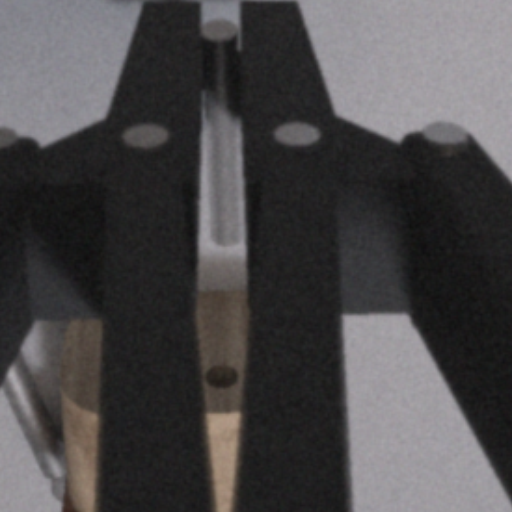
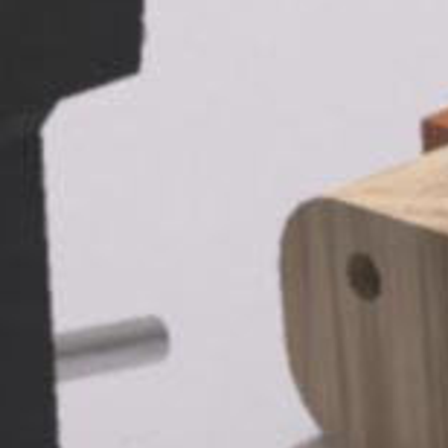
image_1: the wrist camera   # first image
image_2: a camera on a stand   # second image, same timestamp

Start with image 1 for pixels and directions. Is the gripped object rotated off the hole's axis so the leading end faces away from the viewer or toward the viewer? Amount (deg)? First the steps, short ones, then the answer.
Leading end at [227, 234]
30 mm back along its center line: [220, 72]
If it were straight, that would be at [226, 54]
The difference has a component of 15.8 px toward the viewer
At about 3.07 px/mm, that's 15.8 / 3.07 = 5.1 mm
Its rear end leans asin(5.1 / 30) = 10° that way, so its leading end points away from the viewer
So: away, 10°
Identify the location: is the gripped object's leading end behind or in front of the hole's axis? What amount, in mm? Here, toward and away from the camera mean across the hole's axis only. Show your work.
Image 1: leading end at [227, 234], hole at [221, 376]
Image 2: leading end at [154, 339], hole at [363, 276]
Let g be the gap along the axis, d the offset away from image 1's camera, and s the offset to the right in image 1
s ≈ 1.0 mm
In image 1 it looks 20.0 mm out along the axis: 0.76 g + 0.65 d = 20.0
In image 2 it looks -2.1 mm across the axis (down is positive): 0.87 d - 0.49 s = -2.1
Solving: g = 27.9 mm, d = -1.9 mm
So: in front, 1.9 mm
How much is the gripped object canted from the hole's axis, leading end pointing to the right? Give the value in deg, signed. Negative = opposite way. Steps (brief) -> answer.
Leading end at [227, 234]
30 mm back along its center line: [220, 72]
If it were straight, that would be at [226, 54]
The difference has a component of 5.4 px to the left
At about 7.18 px/mm, that's 5.4 / 7.18 = 0.8 mm
Its rear end leans asin(0.8 / 30) = 2° that way, so its leading end points to the right
So: 2
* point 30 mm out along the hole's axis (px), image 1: [220, 217]
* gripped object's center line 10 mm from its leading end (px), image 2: [78, 354]
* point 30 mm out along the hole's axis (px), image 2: [147, 364]
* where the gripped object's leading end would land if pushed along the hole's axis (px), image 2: [356, 258]
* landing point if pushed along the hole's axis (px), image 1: [227, 384]
